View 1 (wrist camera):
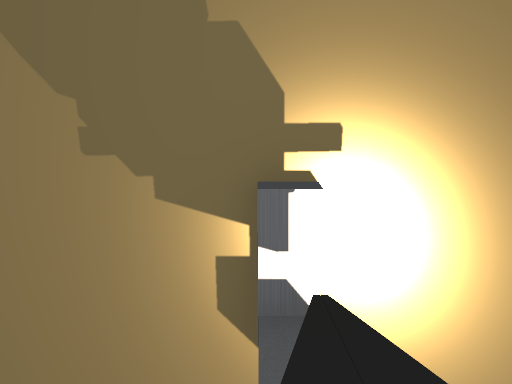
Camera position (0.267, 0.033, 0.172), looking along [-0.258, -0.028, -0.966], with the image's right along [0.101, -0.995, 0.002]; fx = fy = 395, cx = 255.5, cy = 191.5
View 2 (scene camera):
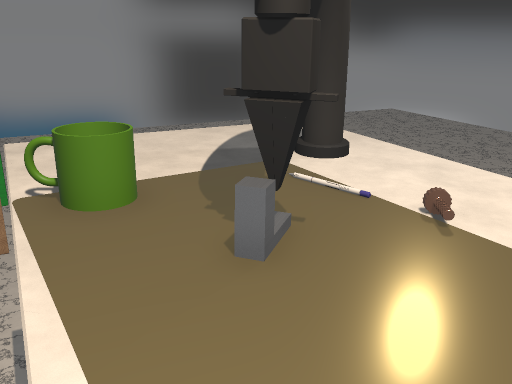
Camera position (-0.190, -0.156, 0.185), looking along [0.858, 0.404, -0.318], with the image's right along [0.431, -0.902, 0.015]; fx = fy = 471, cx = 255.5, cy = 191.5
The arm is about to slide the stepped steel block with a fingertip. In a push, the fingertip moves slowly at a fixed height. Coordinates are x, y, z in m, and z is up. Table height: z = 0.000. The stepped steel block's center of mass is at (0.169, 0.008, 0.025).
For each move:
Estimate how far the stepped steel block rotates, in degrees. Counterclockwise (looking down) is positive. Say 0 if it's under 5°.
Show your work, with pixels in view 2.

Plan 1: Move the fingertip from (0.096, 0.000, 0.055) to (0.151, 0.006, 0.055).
Center of mass: (259, 221)
Path: (228, 218) to (253, 195)
The line of the push goes through the center of mass.
That leaves almost no lever to turn it.
Answer: 0
